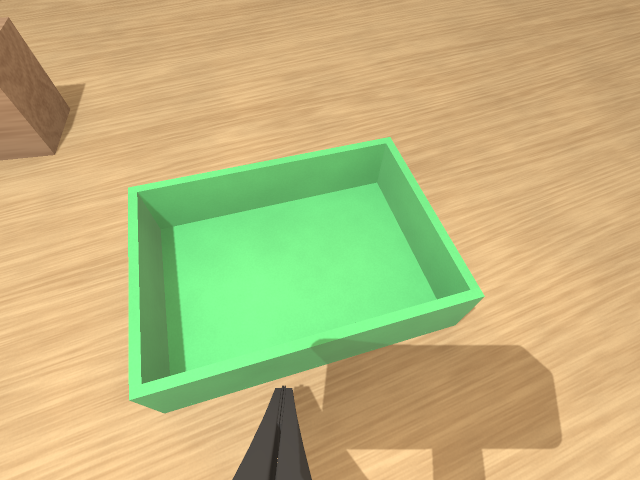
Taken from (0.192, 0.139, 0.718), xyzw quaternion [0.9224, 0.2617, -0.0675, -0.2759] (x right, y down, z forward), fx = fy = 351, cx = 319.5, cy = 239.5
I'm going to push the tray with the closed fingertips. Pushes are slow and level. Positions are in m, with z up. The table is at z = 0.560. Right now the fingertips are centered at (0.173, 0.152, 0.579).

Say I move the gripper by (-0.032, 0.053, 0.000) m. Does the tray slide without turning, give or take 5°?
Yes.
